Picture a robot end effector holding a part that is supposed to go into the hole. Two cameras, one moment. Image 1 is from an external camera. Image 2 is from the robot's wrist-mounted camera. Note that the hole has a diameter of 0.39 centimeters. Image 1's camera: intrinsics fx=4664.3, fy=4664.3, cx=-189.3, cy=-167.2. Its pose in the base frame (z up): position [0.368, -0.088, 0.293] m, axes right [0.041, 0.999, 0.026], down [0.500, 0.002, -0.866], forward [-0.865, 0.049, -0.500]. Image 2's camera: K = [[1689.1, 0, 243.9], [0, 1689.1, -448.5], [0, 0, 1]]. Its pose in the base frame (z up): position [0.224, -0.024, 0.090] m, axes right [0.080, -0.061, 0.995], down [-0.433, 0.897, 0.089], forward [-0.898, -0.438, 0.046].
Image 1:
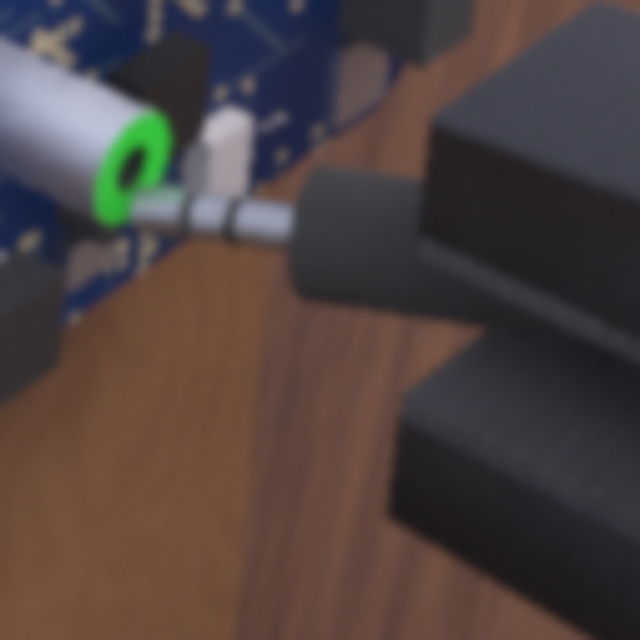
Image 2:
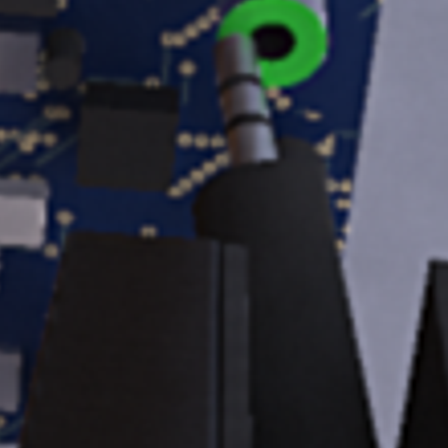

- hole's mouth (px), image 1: [131, 168]
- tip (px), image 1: [134, 206]
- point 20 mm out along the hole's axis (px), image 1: [354, 277]
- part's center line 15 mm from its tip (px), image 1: [325, 234]
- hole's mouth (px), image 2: [272, 41]
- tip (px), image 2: [233, 43]
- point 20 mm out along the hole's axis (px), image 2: [279, 223]
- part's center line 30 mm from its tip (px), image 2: [296, 418]
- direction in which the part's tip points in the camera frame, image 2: [-0.14, -0.59, 0.80]
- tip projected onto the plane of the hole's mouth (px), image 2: [233, 39]
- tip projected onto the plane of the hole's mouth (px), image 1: [128, 203]

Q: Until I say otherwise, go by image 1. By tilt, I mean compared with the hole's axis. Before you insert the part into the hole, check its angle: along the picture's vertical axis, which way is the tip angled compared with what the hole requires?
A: Down

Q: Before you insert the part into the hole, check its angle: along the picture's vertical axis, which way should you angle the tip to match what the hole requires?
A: Up

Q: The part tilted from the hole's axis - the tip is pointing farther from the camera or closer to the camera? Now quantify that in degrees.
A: closer, 6°

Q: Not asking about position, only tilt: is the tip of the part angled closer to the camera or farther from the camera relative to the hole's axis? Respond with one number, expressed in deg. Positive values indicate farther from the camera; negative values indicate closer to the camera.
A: -6

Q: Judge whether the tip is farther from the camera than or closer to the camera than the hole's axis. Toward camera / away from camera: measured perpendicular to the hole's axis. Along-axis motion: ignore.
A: farther

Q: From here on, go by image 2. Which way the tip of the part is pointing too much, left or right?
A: It points too much to the left.

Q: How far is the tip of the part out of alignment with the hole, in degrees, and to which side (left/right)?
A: 7 degrees, left
